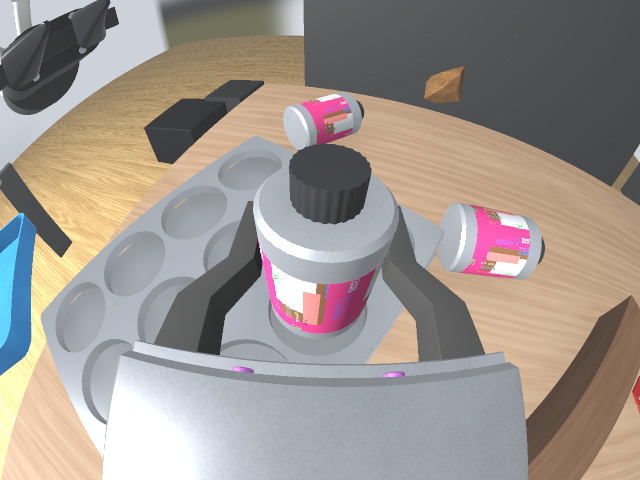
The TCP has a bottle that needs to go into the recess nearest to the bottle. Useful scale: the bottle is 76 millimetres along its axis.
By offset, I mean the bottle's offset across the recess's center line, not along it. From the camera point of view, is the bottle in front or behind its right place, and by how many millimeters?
Behind, 4.7 mm
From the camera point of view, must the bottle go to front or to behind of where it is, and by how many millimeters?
To front, 4.7 mm
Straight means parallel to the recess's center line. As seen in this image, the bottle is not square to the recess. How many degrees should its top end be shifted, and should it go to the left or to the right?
3 degrees, to the left
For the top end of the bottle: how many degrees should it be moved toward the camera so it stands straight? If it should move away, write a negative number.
+3°
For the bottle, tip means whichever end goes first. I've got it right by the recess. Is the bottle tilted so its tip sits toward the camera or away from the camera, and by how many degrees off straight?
Tip toward the camera, 3°
